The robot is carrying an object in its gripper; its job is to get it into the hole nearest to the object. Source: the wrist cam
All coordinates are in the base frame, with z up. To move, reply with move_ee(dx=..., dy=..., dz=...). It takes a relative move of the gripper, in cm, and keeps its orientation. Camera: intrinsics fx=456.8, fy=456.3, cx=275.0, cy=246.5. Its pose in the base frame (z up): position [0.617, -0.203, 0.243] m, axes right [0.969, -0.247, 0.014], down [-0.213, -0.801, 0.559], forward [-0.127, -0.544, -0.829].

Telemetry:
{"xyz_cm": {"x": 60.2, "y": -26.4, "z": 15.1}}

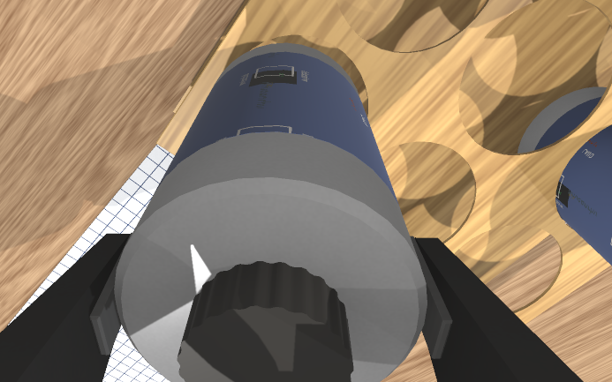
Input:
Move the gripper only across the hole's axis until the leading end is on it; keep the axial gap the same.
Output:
move_ee(dx=0.4, dy=-0.2, dz=0.0)
